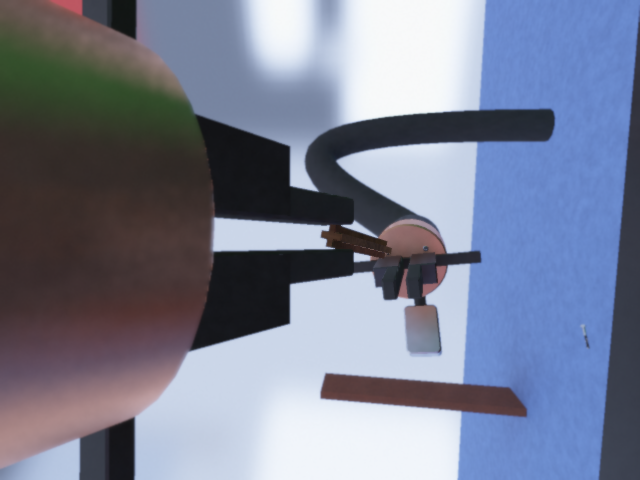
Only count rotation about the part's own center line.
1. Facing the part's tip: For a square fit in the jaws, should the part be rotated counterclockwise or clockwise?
clockwise

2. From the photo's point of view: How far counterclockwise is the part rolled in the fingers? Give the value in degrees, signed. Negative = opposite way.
-9
